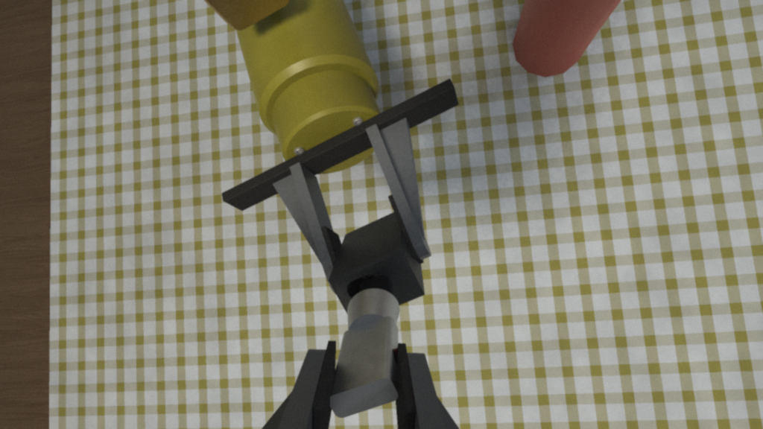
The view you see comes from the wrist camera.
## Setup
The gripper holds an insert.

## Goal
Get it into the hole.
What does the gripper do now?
Turn the insert 3° counterclockwise, as seen from its back end. Shift the insert 5.2 mm left and 2.6 mm away from the camera. Then slide it straight in.

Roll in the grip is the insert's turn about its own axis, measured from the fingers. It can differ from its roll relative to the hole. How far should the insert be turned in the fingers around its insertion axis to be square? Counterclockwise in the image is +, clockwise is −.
-26°
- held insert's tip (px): (376, 286)
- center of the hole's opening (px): (363, 287)
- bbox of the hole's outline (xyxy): [346, 274, 380, 299]
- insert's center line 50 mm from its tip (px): (367, 361)
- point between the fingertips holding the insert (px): (365, 367)
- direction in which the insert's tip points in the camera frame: [0.04, -0.28, 0.96]
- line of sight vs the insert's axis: 26°
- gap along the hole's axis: 2.4 mm
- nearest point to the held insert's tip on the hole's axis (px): (362, 290)
